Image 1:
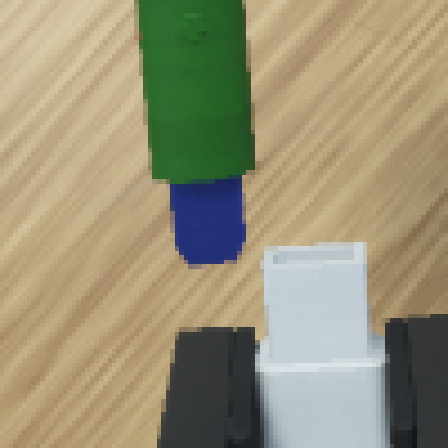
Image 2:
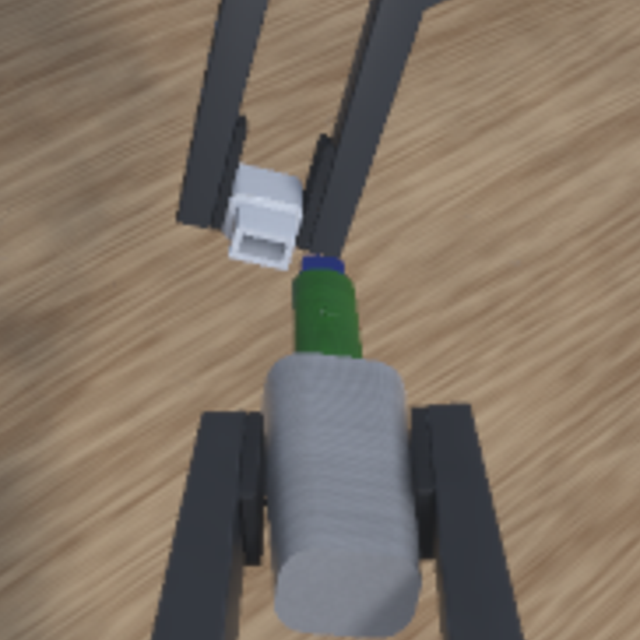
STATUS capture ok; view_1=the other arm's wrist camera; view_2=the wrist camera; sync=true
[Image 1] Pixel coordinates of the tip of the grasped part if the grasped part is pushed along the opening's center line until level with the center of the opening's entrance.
(212, 262)
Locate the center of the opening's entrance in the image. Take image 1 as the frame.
(314, 255)
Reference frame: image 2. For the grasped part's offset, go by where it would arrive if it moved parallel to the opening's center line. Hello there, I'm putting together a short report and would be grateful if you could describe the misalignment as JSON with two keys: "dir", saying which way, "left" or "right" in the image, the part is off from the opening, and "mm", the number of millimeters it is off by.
{"dir": "right", "mm": 9.8}
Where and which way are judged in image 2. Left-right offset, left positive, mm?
-9.8 mm
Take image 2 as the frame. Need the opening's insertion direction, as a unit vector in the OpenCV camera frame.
[-0.05, -0.64, 0.77]
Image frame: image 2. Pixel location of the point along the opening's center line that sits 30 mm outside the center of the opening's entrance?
(261, 336)
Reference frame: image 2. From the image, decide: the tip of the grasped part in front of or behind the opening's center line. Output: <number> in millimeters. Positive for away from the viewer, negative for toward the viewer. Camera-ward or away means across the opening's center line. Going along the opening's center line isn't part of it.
2.7
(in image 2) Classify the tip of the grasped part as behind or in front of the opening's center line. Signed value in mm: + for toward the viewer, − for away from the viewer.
-2.7
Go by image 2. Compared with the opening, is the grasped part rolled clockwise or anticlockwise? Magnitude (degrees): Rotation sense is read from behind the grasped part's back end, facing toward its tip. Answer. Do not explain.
7 deg anticlockwise
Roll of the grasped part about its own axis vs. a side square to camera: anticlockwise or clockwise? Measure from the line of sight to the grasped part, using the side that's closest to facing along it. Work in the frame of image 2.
Clockwise
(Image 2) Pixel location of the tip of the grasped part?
(321, 260)
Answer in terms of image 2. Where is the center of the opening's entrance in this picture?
(262, 248)
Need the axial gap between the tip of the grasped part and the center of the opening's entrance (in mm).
0.1
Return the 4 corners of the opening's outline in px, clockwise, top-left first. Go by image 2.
(242, 234), (287, 244), (281, 262), (237, 252)
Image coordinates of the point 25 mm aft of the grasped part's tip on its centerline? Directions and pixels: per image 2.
(327, 333)
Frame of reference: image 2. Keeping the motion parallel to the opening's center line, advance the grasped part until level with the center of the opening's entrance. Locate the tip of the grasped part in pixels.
(321, 260)
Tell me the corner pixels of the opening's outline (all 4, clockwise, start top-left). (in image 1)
(276, 251), (352, 247), (353, 259), (275, 263)
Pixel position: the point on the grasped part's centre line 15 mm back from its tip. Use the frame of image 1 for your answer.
(199, 115)
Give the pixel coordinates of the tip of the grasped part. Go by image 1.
(212, 261)
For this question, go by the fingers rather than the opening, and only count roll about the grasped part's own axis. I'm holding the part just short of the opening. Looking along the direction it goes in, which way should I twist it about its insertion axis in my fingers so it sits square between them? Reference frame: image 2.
Counterclockwise
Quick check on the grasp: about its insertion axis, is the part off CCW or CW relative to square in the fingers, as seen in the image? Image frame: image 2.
CW
